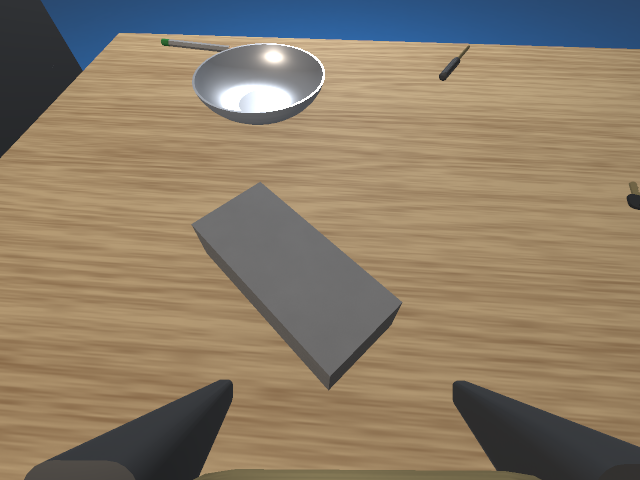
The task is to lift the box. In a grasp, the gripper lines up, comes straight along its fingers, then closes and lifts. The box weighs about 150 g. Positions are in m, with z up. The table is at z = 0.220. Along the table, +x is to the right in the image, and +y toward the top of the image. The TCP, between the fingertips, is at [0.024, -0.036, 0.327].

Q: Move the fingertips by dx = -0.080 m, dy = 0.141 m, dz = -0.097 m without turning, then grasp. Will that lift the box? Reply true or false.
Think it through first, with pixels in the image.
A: Open fingertips: [194, 250] and [301, 251]
Their height above the table: 0.010 m
Way in: a finger hits the box at [302, 258].
Answer: false

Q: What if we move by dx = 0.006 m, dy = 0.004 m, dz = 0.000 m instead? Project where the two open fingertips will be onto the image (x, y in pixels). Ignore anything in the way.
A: [247, 382] and [463, 383]

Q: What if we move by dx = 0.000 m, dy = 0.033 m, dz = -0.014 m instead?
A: [247, 331] and [429, 332]
